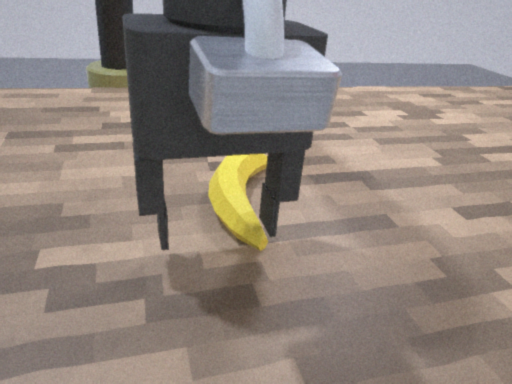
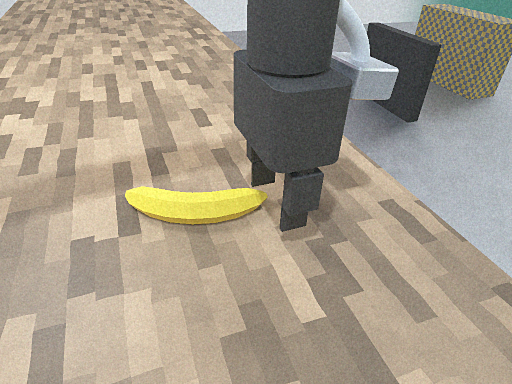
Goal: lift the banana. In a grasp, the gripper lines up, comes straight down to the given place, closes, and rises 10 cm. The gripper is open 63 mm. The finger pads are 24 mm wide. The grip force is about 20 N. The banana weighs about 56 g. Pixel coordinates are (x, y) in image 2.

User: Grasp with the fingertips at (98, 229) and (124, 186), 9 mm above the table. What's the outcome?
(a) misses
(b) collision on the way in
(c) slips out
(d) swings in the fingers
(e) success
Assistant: c
